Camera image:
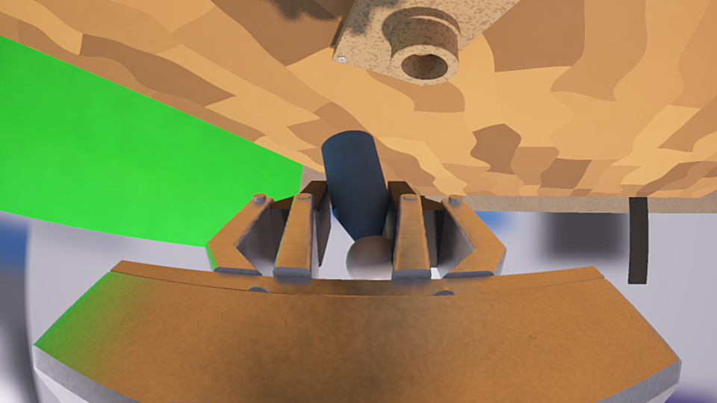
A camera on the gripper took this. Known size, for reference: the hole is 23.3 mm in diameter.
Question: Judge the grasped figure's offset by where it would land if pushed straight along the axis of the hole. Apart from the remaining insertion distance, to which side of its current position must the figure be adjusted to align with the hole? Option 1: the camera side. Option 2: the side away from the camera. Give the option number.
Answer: 2
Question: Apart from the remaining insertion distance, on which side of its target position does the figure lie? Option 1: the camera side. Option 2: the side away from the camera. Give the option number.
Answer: 1
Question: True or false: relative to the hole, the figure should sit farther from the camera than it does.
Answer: True
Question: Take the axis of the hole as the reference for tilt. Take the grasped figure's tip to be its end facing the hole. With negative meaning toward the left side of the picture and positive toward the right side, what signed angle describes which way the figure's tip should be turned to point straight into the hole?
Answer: +18°
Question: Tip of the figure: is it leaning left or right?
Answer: Left.
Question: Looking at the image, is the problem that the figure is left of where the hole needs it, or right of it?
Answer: It's left of it.
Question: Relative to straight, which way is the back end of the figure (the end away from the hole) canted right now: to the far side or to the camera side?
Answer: Camera side
